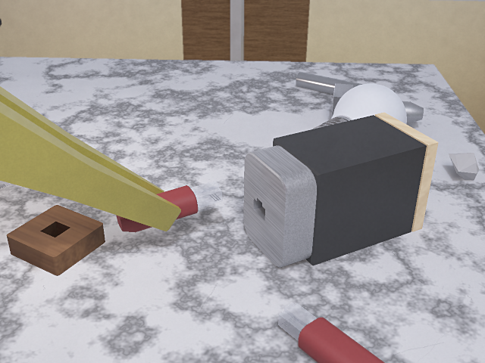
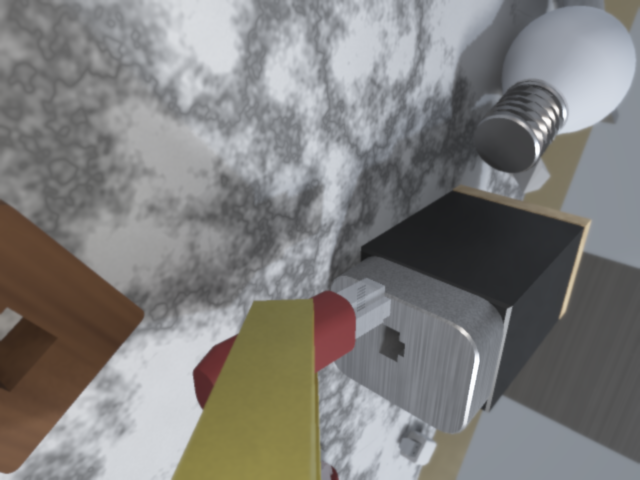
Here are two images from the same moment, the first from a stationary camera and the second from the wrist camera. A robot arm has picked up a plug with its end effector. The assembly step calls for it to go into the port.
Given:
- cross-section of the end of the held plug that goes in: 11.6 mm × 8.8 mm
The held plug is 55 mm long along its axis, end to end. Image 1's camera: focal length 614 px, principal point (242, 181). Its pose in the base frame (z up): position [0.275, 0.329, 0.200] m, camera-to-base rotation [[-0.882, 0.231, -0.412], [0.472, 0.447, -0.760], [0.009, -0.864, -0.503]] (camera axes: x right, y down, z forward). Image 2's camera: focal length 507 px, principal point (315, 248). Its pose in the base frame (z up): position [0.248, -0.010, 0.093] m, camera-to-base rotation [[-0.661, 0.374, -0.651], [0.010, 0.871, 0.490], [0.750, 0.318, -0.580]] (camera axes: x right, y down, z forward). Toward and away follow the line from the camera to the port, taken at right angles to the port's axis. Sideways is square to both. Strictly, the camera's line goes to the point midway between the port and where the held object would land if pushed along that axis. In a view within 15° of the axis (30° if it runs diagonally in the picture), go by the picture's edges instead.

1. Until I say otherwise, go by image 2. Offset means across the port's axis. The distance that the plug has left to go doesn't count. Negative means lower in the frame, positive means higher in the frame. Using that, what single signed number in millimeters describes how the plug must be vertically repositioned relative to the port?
-12.3 mm
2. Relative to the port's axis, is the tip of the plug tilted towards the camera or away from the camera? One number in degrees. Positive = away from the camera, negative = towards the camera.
0
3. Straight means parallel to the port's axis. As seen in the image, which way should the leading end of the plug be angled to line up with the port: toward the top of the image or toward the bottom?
top
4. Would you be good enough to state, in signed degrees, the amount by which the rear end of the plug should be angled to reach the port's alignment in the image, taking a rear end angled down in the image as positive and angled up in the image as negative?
+6°
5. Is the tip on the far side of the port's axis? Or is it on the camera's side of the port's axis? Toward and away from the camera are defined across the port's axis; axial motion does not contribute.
camera's side
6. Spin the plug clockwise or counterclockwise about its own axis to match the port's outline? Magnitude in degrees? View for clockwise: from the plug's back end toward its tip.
3 deg clockwise
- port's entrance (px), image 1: (259, 209)
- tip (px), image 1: (218, 191)
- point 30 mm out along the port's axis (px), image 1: (207, 224)
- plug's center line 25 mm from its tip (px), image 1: (174, 204)
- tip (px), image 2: (375, 299)
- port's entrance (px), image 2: (389, 342)
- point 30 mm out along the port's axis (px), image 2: (328, 395)
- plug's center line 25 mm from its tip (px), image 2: (310, 335)
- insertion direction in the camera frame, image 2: [0.66, -0.37, 0.65]
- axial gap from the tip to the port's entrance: 11.9 mm
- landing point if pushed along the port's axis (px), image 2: (399, 281)
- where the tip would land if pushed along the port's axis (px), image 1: (237, 185)
